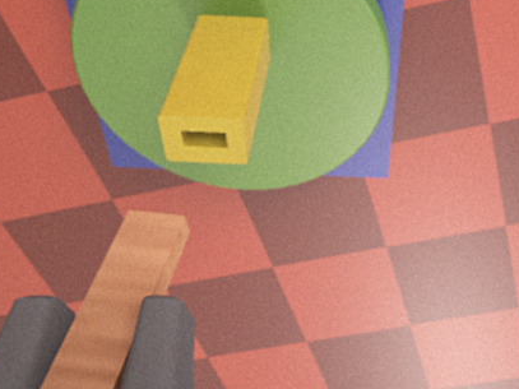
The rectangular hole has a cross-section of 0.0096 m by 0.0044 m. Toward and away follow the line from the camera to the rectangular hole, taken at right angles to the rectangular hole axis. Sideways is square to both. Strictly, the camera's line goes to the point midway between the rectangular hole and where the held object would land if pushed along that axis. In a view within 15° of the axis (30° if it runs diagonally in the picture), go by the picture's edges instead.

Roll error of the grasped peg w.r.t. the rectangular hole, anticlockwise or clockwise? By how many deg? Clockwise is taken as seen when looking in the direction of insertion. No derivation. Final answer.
Anticlockwise, 3 degrees
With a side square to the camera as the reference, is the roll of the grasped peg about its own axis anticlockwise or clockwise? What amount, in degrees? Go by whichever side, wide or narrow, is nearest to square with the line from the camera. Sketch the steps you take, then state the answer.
Across its leading end, its midline runs from (137, 215) to (184, 220)
Square to the camera, that would run from (137, 208) to (184, 227)
So it's rolled about 27° anticlockwise
So: Anticlockwise, 27 degrees
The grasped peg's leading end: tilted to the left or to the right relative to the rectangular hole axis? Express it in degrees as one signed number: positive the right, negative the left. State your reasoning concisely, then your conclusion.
Leading end at (160, 218)
20 mm back along its center line: (113, 324)
If it were straight, that would be at (127, 320)
The difference has a component of 12.1 px to the left
At about 7.34 px/mm, that's 12.1 / 7.34 = 1.6 mm
Its back end leans asin(1.6 / 20) = 5° that way, so its leading end points to the right
So: +5
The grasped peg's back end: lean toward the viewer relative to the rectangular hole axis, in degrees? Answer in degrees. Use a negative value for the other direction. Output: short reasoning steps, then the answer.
If it were straight, the grasped peg would be seen about 49° from end-on
It's seen about 55° from end-on
Its back end leans 55 - 49 = 6° away from the viewer, so its leading end points toward the viewer
So: -6
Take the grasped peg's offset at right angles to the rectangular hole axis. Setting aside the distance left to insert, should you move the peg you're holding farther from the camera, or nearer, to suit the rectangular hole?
Farther
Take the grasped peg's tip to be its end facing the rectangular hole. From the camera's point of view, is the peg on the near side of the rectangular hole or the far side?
The near side.
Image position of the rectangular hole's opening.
(203, 140)
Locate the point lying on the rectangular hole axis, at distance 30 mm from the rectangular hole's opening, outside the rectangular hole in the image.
(172, 243)
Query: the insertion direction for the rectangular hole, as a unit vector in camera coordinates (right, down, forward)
[0.01, -0.68, 0.73]
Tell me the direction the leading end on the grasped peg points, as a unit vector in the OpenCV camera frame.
[0.13, -0.72, 0.68]
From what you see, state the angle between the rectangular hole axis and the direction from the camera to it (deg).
42 degrees
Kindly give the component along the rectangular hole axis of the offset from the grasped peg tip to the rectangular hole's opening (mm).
36.5 mm
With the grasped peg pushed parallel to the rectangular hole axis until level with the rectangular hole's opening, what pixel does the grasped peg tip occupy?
(203, 88)
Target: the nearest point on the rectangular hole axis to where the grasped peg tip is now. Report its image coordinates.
(164, 271)
